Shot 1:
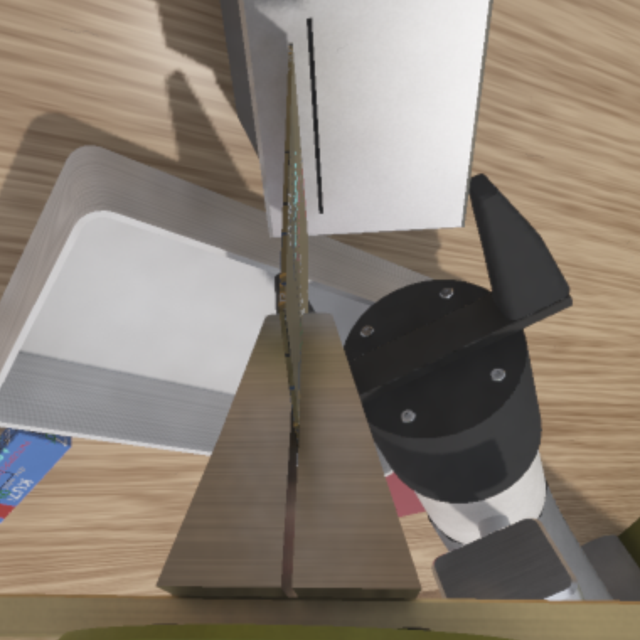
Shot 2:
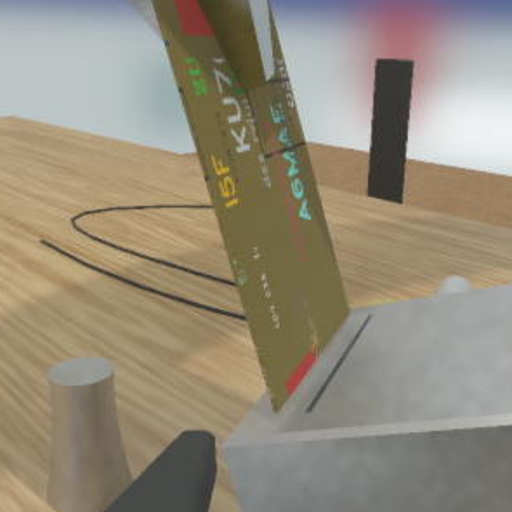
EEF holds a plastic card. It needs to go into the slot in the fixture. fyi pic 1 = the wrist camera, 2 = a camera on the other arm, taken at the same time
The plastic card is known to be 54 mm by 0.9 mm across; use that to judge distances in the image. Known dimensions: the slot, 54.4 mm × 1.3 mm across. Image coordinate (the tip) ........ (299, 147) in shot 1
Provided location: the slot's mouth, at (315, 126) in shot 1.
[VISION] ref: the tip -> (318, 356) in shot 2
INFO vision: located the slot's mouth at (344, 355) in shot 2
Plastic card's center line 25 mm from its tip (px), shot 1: (298, 205)
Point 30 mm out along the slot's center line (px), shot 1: (317, 196)
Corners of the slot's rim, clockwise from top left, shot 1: (306, 23), (312, 22), (323, 210), (318, 210)
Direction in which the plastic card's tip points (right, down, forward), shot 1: [0.01, -0.71, 0.71]
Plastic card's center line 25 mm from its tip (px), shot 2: (289, 251)
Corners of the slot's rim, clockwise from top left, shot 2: (367, 316), (372, 316), (312, 409), (306, 410)
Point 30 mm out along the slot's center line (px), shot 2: (311, 232)
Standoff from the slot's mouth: 2.3 mm
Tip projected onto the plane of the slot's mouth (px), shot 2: (321, 365)
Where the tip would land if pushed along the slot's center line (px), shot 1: (299, 142)
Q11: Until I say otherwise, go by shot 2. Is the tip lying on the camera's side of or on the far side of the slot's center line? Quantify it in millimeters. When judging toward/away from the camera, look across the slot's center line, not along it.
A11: 2.1 mm to the camera's side
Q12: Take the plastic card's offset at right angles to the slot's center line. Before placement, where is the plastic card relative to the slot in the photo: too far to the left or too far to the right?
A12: It's too far to the left.
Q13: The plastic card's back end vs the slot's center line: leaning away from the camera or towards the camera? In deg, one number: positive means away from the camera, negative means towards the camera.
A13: 0.0
